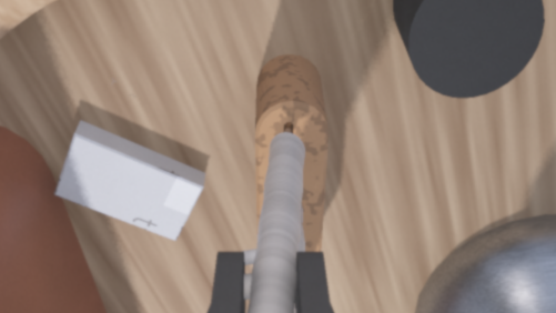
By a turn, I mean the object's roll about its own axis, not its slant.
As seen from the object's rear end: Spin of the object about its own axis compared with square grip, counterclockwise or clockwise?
Counterclockwise
